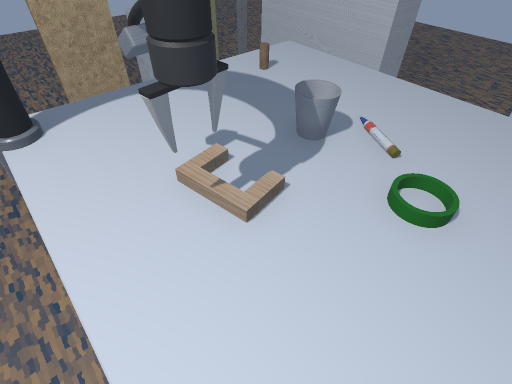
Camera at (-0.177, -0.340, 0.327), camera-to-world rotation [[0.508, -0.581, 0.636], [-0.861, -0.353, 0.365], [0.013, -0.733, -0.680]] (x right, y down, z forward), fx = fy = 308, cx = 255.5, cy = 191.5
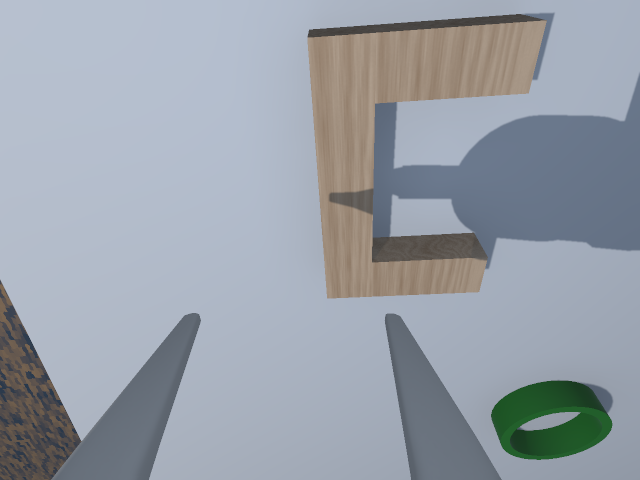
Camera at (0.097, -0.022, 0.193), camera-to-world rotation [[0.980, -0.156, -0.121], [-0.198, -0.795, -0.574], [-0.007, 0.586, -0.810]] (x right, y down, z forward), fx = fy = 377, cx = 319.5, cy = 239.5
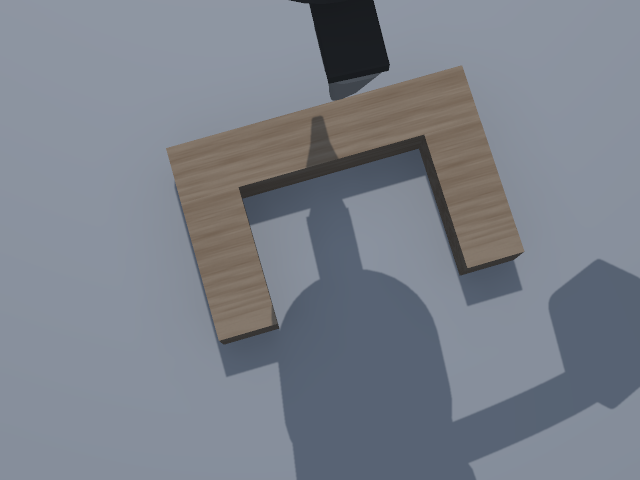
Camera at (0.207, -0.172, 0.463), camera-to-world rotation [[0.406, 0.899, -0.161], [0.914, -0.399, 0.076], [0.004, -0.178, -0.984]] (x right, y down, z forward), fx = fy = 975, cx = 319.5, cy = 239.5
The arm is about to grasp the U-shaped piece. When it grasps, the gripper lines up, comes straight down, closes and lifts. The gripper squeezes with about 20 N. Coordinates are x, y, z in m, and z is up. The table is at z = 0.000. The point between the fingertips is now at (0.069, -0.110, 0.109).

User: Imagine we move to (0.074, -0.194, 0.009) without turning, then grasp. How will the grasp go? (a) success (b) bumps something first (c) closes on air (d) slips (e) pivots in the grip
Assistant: c
